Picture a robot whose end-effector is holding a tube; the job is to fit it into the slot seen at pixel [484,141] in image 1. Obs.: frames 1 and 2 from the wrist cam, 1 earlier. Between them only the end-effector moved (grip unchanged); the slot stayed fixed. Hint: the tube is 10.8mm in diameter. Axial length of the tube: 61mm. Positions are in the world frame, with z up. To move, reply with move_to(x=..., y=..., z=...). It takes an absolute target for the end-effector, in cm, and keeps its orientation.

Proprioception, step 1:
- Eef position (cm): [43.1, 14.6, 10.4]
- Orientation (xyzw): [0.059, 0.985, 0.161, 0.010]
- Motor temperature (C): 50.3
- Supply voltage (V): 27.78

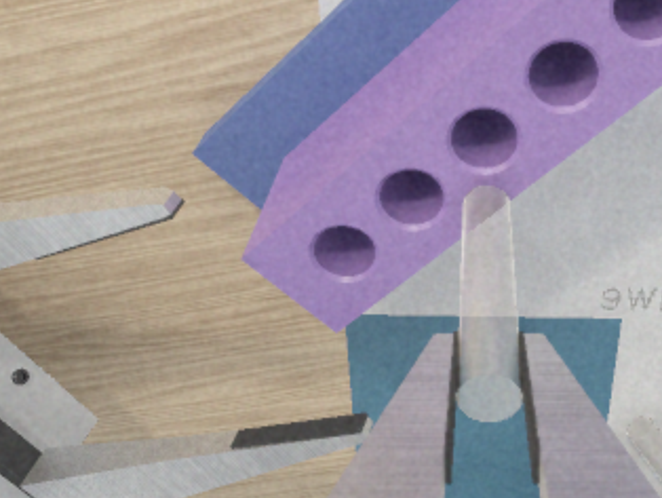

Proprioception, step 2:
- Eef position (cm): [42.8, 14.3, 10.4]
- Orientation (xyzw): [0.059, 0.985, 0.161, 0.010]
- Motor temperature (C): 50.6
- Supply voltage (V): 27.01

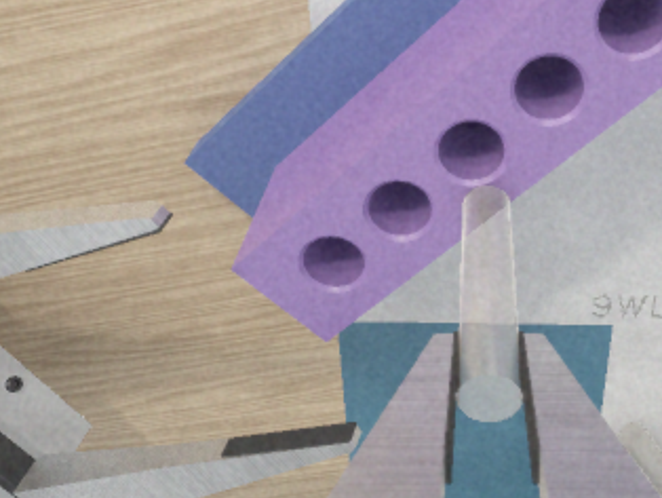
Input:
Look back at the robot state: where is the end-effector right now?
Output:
[42.8, 14.3, 10.4]
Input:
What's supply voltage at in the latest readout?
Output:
27.01 V
